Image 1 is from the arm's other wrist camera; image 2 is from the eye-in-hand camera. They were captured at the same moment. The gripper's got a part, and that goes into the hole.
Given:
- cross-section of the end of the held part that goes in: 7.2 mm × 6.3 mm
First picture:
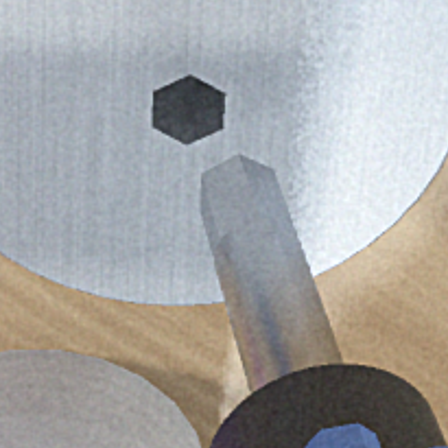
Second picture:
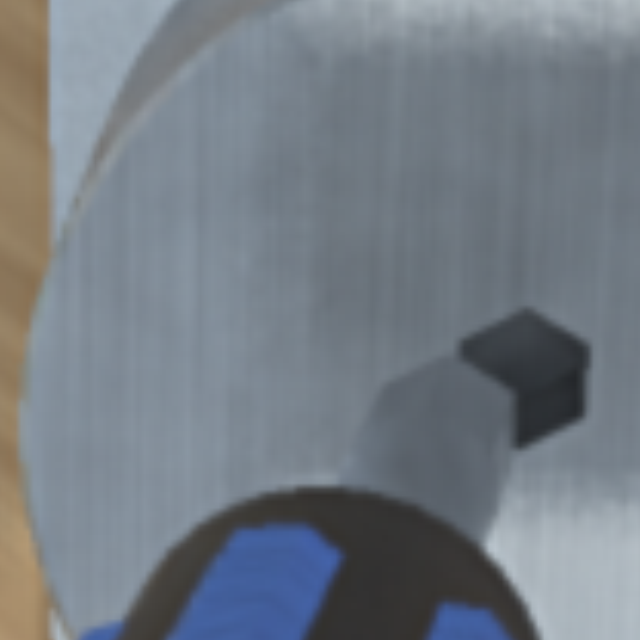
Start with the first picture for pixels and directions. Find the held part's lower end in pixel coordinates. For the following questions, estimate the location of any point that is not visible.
x=235, y=186
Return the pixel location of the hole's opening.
x=188, y=110
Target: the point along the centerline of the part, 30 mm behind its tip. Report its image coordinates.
x=311, y=421
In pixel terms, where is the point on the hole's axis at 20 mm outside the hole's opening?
x=193, y=241
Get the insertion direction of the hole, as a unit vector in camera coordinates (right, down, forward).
[-0.03, -0.46, 0.89]
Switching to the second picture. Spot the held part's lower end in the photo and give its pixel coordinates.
x=448, y=423
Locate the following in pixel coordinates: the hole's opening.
x=523, y=379
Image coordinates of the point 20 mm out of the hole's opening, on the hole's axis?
x=535, y=509
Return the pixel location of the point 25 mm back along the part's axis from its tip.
x=368, y=611
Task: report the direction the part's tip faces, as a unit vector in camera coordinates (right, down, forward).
[0.21, -0.41, 0.89]
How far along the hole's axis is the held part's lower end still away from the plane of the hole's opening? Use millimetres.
10.7 mm
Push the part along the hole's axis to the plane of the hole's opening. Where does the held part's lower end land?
x=446, y=359
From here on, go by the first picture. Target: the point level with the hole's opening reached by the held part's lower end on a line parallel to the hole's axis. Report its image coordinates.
x=230, y=120
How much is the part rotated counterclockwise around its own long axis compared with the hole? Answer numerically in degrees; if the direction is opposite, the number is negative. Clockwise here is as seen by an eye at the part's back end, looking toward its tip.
0.5
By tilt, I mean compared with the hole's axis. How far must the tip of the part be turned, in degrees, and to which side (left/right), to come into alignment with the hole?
7.9 degrees, right
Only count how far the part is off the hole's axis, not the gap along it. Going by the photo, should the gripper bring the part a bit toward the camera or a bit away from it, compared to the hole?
A bit toward the camera, 1.3 mm.
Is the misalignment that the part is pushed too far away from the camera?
Yes
